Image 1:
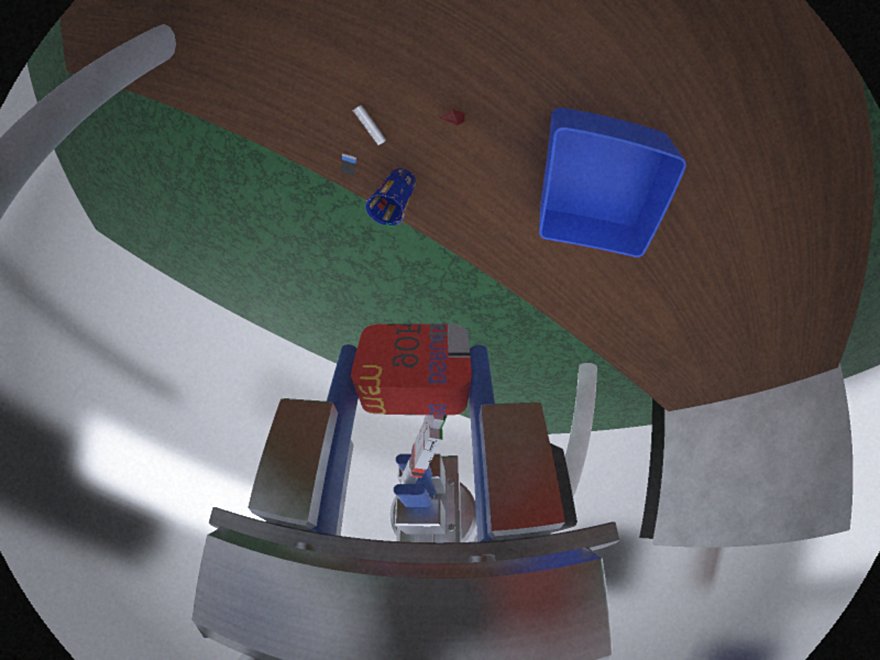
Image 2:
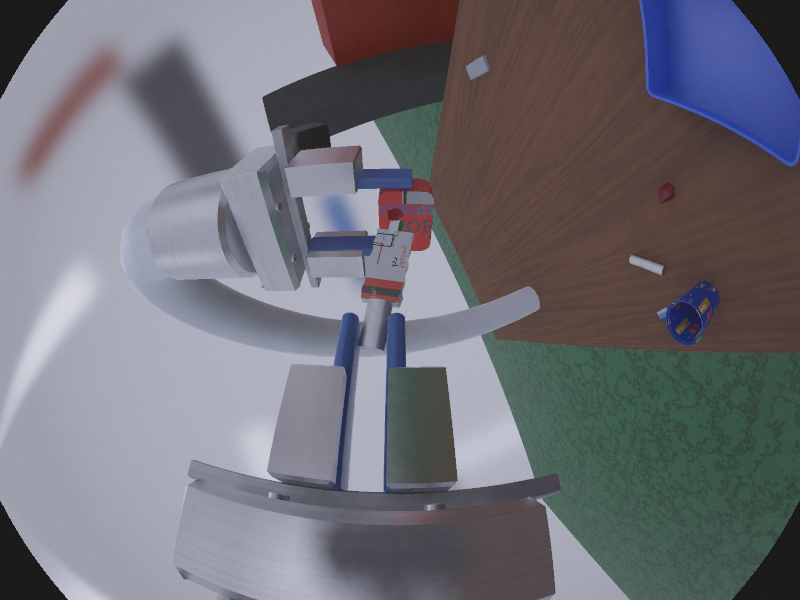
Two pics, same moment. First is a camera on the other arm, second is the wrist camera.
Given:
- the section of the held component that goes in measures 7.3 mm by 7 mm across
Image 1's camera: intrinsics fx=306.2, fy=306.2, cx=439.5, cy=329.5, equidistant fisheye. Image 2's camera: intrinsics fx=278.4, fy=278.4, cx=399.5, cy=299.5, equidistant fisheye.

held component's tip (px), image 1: (439, 413)
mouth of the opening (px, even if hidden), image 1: (429, 394)
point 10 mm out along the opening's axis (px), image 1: (429, 409)
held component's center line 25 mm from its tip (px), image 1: (423, 448)
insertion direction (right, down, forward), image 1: [0.00, -0.73, -0.69]
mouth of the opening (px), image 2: (395, 214)
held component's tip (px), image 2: (397, 224)
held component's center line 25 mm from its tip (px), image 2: (387, 271)
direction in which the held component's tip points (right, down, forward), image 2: [0.16, -0.90, 0.40]
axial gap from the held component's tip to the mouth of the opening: 14.9 mm
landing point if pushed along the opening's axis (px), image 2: (397, 208)
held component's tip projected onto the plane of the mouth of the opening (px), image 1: (439, 392)
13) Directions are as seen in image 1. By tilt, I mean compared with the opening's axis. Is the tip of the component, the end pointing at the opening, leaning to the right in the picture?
Yes
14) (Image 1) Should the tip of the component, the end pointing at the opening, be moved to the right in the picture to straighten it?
No
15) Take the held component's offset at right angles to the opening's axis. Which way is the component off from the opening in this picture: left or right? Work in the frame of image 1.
right
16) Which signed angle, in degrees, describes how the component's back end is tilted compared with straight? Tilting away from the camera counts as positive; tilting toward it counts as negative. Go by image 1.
-9.4°
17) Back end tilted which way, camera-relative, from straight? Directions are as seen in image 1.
Toward the camera.
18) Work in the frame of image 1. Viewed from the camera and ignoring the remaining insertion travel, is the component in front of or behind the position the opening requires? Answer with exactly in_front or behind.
behind
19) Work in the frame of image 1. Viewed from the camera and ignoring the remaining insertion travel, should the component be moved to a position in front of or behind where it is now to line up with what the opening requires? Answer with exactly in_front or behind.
in_front
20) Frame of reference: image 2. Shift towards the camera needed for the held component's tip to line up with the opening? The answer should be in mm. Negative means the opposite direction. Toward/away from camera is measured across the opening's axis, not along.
-3.7
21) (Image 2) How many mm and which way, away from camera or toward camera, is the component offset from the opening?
3.7 mm toward the camera.
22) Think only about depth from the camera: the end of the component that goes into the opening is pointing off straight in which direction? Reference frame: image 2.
Toward the camera
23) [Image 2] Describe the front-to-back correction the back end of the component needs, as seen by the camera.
Leaning toward the camera
